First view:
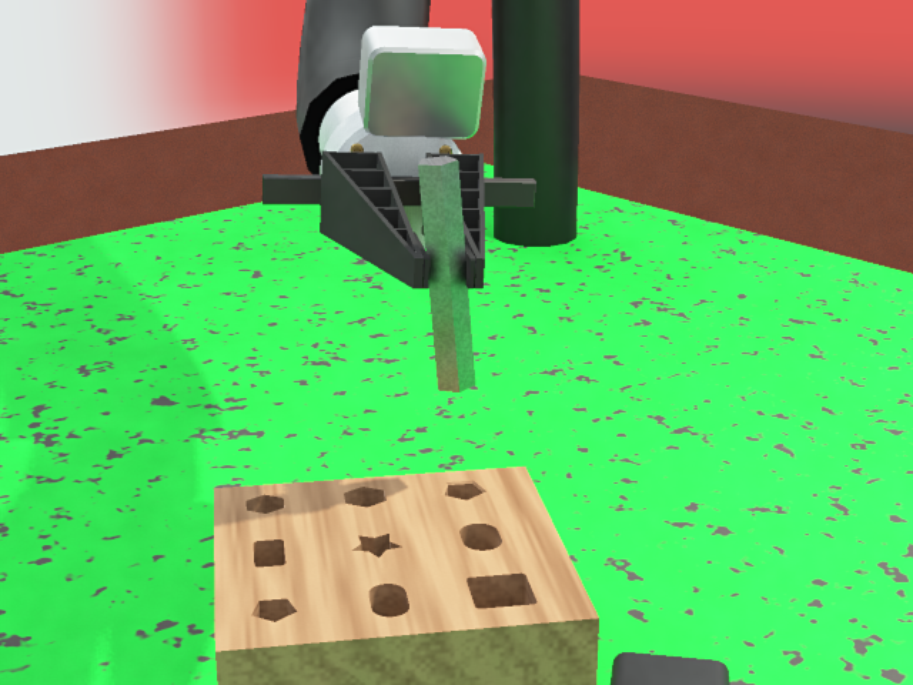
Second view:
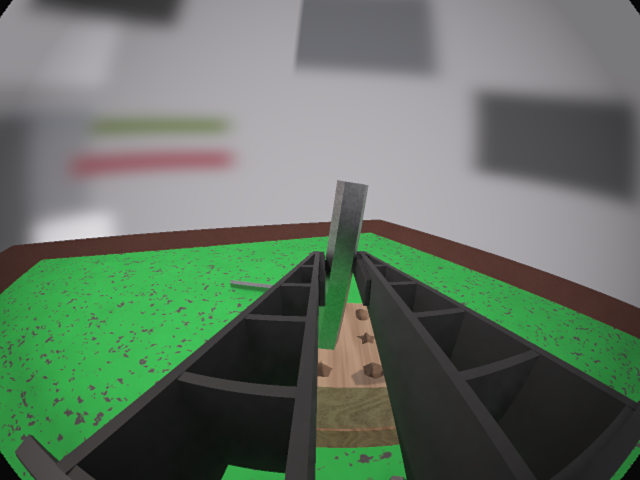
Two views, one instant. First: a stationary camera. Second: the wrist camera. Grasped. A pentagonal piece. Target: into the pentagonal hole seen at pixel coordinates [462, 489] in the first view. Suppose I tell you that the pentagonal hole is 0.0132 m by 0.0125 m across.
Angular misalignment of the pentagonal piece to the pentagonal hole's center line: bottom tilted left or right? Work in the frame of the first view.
Right
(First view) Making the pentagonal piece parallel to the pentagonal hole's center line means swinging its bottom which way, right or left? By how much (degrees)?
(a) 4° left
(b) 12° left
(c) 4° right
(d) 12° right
a
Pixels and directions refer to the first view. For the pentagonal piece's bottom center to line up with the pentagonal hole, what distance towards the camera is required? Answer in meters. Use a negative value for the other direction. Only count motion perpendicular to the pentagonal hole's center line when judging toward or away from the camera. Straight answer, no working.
0.0118
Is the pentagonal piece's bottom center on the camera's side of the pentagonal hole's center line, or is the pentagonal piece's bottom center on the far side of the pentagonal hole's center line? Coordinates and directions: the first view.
Far side
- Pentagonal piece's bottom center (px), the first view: [455, 385]
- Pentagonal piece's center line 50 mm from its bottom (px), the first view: [443, 239]
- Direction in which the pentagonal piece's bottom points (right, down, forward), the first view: [0.08, 0.93, 0.35]
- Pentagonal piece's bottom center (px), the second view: [325, 342]
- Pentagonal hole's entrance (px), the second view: [321, 369]
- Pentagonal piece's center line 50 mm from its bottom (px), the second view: [343, 245]
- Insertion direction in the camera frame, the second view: [-0.06, 0.97, 0.24]
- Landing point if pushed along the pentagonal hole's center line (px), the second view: [321, 383]
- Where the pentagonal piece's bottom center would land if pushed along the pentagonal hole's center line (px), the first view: [455, 474]
